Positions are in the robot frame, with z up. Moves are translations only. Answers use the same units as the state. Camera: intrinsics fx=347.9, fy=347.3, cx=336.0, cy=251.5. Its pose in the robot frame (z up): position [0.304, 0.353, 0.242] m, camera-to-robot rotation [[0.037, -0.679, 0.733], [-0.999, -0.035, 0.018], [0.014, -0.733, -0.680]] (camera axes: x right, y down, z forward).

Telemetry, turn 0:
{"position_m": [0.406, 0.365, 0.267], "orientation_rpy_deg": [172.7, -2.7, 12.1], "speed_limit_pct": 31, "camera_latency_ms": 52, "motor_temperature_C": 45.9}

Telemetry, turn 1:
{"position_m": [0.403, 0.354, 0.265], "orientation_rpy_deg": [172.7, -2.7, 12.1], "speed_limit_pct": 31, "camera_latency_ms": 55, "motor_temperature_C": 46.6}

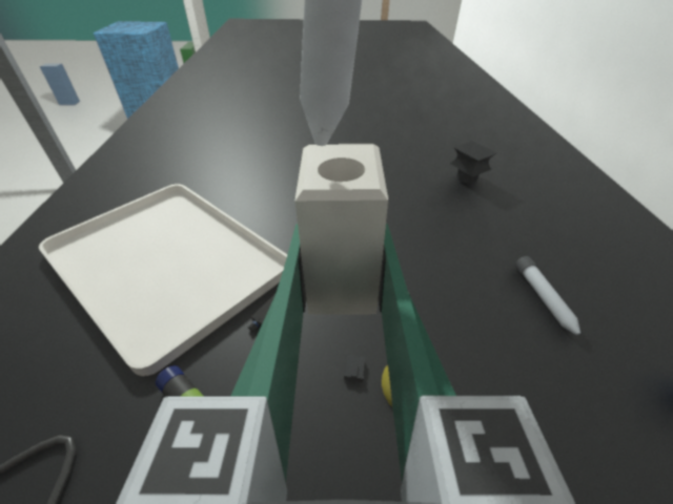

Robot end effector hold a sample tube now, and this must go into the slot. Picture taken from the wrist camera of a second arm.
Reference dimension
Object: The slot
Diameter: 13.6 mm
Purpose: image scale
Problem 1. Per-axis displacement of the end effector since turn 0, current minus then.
[-0.003, -0.011, -0.002]

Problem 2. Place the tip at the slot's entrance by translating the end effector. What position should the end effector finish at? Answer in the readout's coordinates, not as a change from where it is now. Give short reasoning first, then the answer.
Now at [0.403, 0.354, 0.265]
Move by [-0.003, -0.006, -0.006]
x: 0.403 - 0.003 = 0.400
y: 0.354 - 0.006 = 0.348
z: 0.265 - 0.006 = 0.259
Answer: [0.400, 0.348, 0.259]

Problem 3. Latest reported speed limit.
31%

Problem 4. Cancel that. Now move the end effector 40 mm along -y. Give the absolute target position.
[0.403, 0.314, 0.265]
